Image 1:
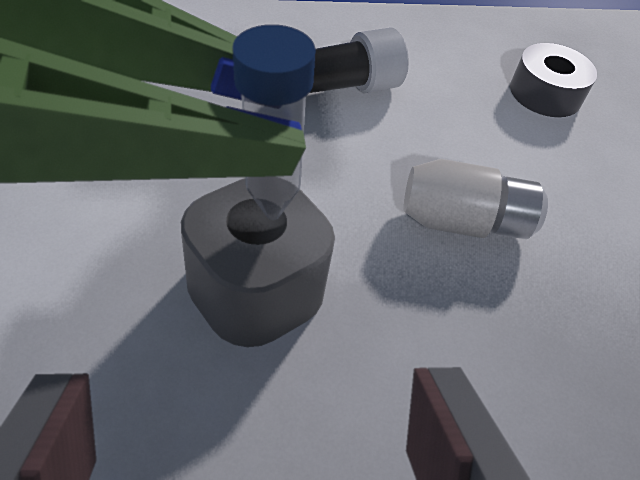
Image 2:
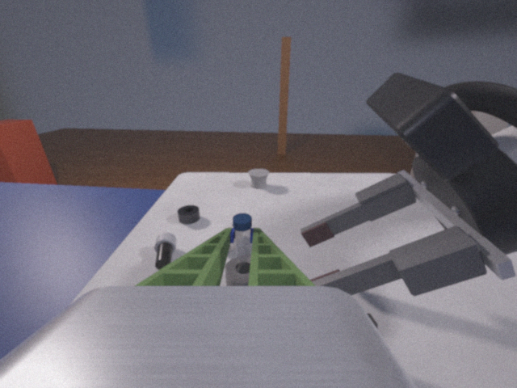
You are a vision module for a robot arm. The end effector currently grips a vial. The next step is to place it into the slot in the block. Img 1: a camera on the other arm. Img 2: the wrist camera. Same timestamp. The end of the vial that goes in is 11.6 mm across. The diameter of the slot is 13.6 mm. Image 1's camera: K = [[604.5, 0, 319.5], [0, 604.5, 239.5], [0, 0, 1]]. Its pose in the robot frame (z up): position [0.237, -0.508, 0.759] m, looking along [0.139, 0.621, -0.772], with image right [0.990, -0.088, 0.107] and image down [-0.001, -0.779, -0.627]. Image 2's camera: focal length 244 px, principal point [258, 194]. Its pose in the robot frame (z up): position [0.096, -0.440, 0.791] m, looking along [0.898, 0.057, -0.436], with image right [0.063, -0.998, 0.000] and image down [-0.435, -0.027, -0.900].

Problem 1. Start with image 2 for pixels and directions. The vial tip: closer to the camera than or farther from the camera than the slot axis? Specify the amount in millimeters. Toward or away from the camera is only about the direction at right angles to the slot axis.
Farther, 3.6 mm
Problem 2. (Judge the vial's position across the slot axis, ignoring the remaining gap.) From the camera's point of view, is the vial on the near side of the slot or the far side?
The far side.
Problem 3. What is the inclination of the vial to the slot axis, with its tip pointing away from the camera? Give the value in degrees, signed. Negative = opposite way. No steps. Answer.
2
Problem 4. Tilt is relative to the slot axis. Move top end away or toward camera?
away
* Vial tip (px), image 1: [273, 215]
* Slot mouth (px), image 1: [256, 220]
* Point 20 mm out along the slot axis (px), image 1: [259, 155]
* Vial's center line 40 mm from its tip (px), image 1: [274, 62]
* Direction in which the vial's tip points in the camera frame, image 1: [-0.06, 0.62, 0.78]
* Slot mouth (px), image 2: [243, 267]
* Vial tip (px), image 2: [243, 263]
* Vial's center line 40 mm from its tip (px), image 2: [242, 221]
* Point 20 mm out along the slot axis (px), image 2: [243, 247]
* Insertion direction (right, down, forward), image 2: [0.00, 0.90, 0.44]
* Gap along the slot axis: 1.6 mm
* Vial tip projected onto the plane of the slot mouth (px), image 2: [243, 264]
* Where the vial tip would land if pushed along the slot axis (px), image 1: [272, 219]
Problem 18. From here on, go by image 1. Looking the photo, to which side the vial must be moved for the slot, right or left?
Left
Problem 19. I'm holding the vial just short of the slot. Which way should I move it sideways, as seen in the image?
Left.
